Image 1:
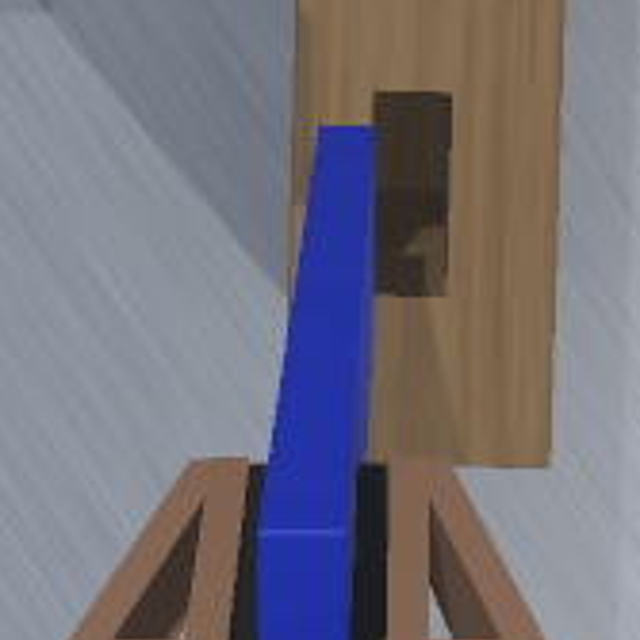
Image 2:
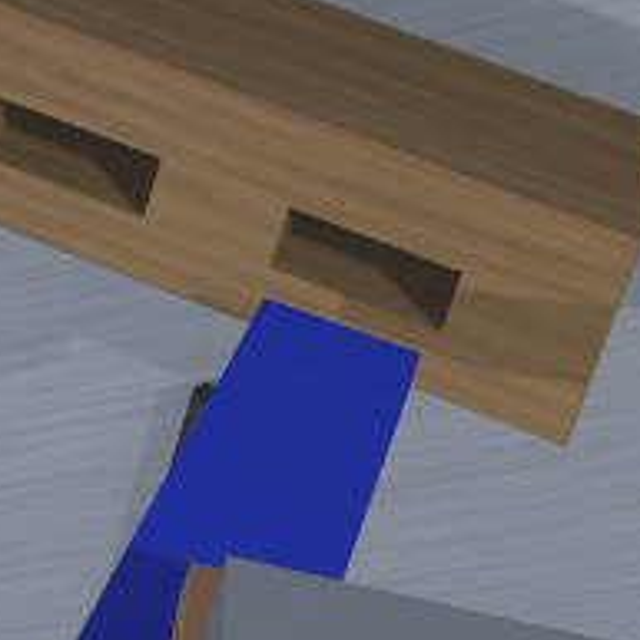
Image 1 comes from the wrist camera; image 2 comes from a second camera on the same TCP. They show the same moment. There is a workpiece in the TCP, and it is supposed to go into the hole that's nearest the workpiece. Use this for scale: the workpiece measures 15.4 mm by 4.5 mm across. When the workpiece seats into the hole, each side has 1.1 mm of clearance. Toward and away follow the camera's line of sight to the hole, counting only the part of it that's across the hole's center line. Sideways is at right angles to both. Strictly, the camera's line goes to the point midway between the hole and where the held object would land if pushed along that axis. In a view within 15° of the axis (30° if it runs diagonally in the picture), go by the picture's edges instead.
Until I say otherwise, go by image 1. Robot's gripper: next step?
Shift the workpiece 0.005 m right. Then guide it straight in.
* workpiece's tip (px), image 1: (346, 217)
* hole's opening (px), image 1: (409, 194)
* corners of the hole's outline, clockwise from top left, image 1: (373, 90), (452, 92), (446, 297), (367, 295)
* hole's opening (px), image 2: (364, 269)
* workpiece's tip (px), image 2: (336, 344)
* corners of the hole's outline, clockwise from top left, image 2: (288, 206), (462, 272), (441, 332), (269, 266)
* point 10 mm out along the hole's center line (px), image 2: (344, 315)
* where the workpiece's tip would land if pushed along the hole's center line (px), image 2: (349, 315)
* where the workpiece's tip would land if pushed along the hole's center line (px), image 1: (349, 192)
